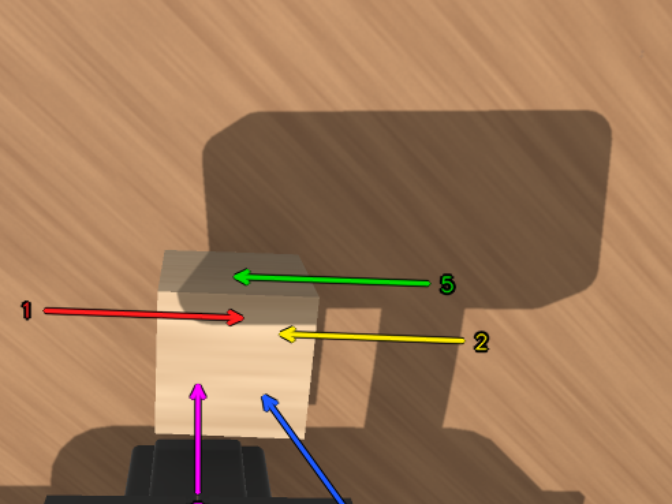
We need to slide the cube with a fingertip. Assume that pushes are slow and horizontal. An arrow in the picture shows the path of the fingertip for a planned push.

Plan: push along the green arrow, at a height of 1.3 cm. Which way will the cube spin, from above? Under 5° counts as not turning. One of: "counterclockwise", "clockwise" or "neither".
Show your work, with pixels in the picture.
The push goes from (427, 283) to (236, 276).
In the picture, it goes mostly left.
The center of mass is at (230, 339).
The push's line passes above the center of mass.
Pushing left, above the center of mass, turns it counterclockwise.
Answer: counterclockwise
